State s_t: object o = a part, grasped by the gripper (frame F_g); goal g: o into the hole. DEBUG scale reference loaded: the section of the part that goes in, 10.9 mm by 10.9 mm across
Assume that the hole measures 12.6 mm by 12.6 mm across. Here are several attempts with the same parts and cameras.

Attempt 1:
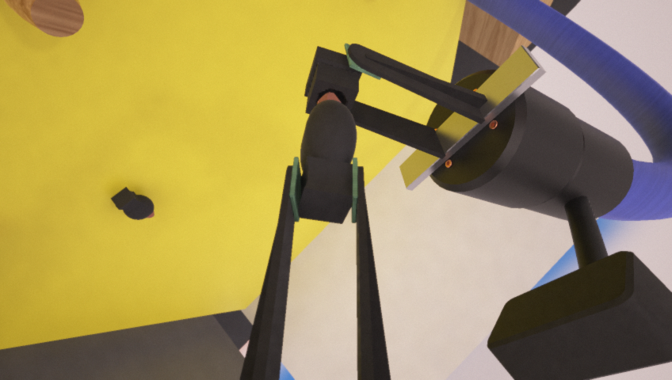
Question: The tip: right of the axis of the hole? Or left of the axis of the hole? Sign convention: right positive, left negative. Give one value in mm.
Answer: -1
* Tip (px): [330, 97]

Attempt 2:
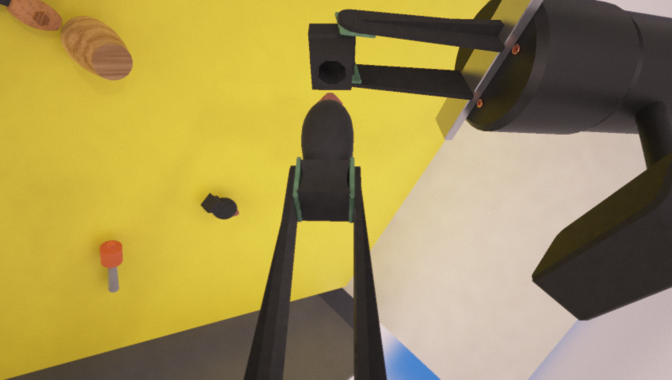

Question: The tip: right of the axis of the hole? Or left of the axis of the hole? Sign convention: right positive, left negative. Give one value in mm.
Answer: 0
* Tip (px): [330, 97]

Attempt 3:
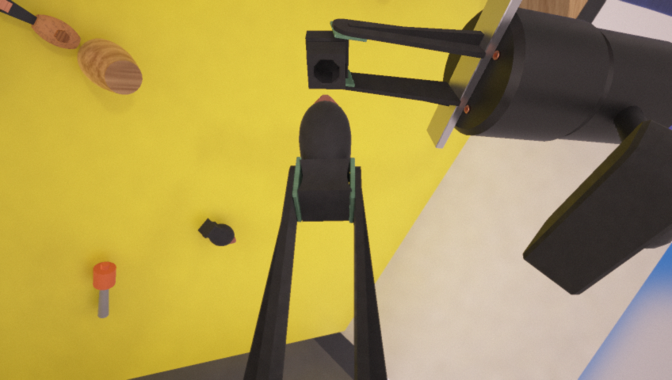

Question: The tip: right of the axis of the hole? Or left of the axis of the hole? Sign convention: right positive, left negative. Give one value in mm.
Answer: 1
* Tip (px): [325, 99]

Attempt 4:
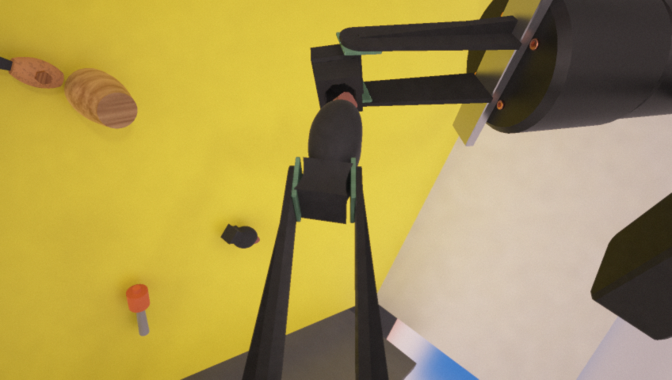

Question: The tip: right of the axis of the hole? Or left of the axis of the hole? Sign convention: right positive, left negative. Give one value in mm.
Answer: 3
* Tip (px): [346, 96]

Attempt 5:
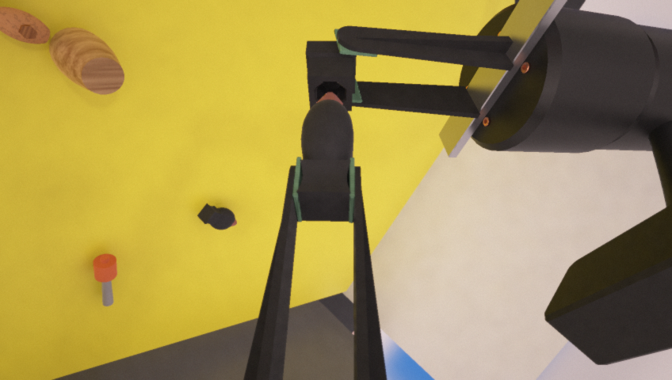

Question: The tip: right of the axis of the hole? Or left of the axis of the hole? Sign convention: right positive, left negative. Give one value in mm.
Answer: 0
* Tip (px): [330, 96]
